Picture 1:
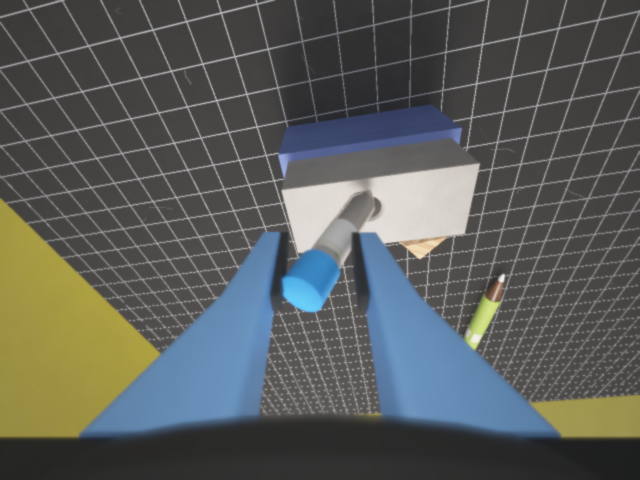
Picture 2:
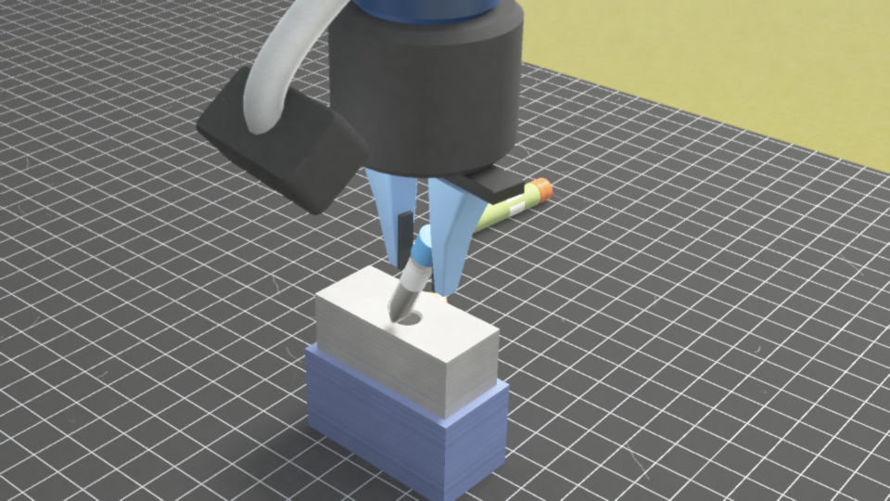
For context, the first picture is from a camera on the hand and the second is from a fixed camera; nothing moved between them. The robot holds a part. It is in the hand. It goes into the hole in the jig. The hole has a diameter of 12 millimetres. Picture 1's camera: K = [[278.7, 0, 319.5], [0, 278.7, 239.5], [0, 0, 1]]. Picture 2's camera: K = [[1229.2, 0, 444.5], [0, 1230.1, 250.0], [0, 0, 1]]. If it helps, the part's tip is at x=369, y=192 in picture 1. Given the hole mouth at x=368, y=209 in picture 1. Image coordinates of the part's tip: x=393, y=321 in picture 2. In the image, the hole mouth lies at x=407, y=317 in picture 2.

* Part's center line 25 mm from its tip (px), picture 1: x=347, y=224
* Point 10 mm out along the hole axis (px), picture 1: x=372, y=221
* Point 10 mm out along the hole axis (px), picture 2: x=407, y=298
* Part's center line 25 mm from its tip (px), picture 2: x=409, y=288
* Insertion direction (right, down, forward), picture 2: [-0.02, 0.87, 0.50]
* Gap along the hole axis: 1.9 mm
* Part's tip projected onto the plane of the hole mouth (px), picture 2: x=393, y=324
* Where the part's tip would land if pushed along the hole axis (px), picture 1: x=368, y=190

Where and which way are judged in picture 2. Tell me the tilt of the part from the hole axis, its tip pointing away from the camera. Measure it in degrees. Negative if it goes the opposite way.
20

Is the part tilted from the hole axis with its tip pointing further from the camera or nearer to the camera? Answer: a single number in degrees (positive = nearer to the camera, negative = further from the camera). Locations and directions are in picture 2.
-20

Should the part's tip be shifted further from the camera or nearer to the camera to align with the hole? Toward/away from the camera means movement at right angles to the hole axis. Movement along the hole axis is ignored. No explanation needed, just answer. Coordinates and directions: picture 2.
Further

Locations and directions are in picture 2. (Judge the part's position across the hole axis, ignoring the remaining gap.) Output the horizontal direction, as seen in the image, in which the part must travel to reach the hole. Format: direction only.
right

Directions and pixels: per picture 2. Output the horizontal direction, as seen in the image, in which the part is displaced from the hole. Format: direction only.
left

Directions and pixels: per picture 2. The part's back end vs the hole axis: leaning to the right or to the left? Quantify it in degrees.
17° right

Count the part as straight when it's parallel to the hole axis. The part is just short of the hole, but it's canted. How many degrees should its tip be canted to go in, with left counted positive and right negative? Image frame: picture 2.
-17°
